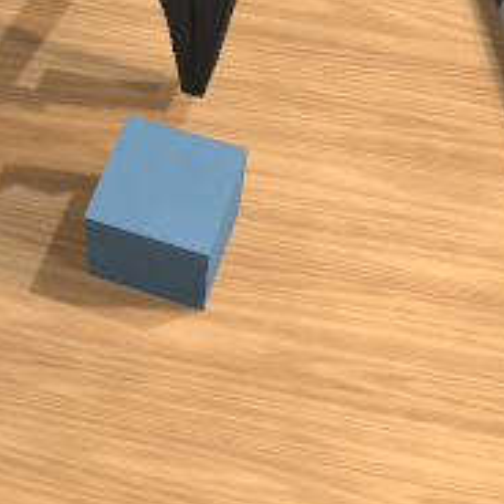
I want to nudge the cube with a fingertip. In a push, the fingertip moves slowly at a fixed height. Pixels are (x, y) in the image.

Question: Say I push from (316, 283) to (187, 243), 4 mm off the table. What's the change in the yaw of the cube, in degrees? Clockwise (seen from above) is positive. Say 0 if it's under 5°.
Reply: 0
